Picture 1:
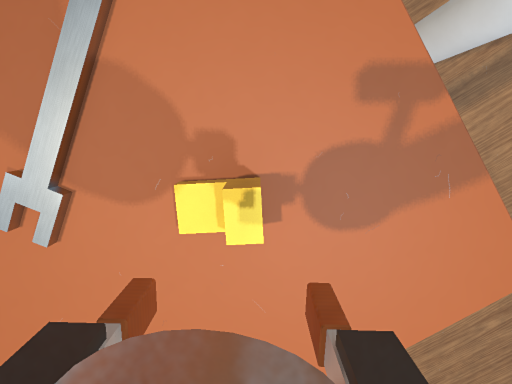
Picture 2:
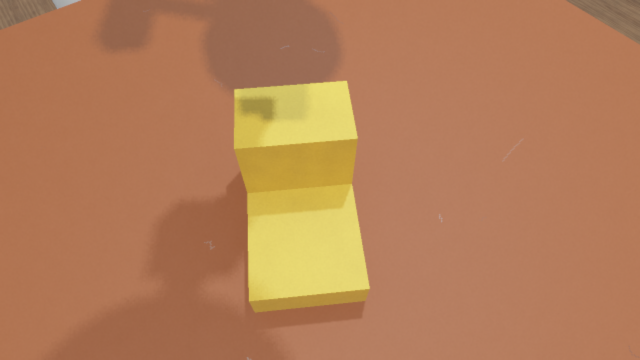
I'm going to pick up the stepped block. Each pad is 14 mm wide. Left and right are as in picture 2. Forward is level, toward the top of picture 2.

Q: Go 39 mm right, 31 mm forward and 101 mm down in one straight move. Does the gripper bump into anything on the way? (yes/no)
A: no
